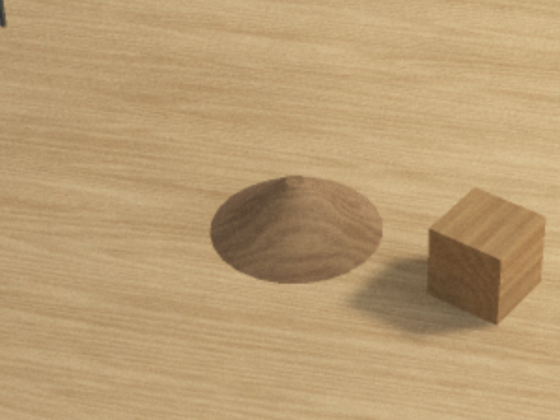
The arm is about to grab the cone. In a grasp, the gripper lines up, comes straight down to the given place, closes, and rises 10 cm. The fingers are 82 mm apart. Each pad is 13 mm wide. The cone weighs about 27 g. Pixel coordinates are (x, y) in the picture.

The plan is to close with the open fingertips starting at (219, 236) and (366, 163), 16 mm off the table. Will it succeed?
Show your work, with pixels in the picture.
Way in: clear.
The fingers overlap it by 10 mm from their tips.
They meet a corner or a slope.
That's too steep for friction to hold.
Answer: No.
